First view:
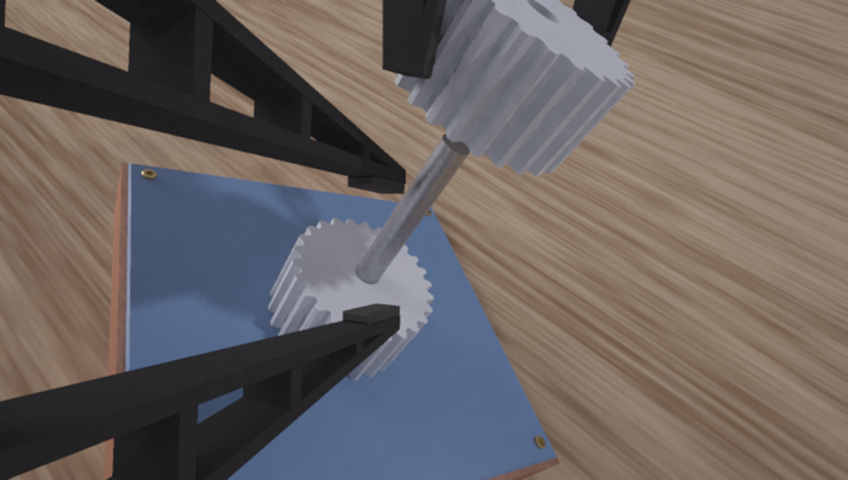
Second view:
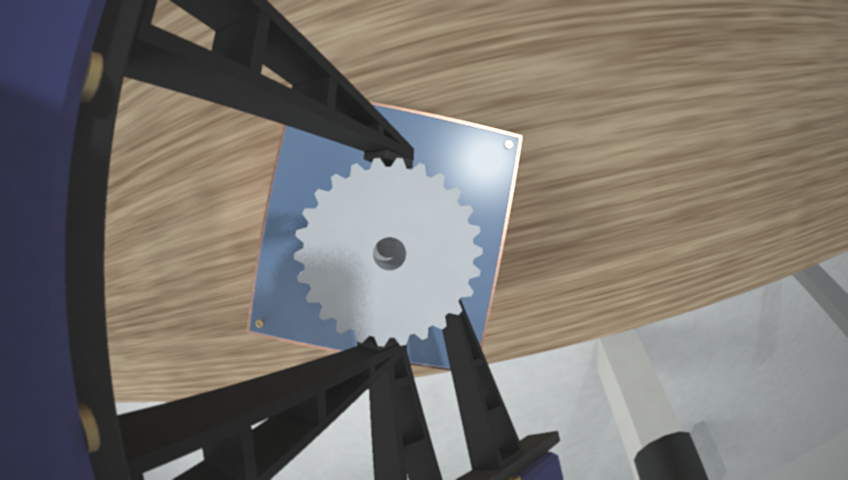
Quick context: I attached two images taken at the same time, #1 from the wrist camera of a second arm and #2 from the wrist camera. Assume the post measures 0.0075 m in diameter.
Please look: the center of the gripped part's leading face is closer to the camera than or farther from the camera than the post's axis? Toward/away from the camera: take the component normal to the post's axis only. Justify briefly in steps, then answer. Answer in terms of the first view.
Leading end at (478, 103), post at (456, 144)
Gap along the axis ≈ 10.5 mm
Pushed straight on, it lands at (453, 140)
Its miss has a component of 1.6 px farther from the camera
Scale that way ≈ 1.76 px/mm
Offset = 1.6 / 1.76 = 0.9 mm
=> farther
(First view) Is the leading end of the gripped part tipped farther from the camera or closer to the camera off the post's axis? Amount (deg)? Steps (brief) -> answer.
Leading end at (478, 103)
20 mm back along its center line: (536, 19)
If it were straight, that would be at (535, 18)
The difference has a component of 0.9 px closer to the camera
At about 0.77 px/mm, that's 0.9 / 0.77 = 1.2 mm
Its tail end leans asin(1.2 / 20) = 3° that way, so its leading end points farther from the camera
=> 3° farther
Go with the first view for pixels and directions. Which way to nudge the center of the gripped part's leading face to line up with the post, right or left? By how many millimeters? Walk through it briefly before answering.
Leading end at (478, 103), post at (456, 144)
Gap along the axis ≈ 10.5 mm
Pushed straight on, it lands at (453, 140)
Its miss has a component of 4.7 px left
Scale that way ≈ 4.34 px/mm
Offset = 4.7 / 4.34 = 1.1 mm
=> 1.1 mm right
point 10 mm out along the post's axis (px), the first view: (480, 108)
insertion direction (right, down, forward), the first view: [-0.48, 0.66, 0.58]
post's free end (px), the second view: (388, 246)
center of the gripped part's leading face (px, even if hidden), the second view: (384, 247)
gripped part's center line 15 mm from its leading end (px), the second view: (387, 251)
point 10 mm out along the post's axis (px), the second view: (389, 247)
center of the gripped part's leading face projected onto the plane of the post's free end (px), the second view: (383, 245)
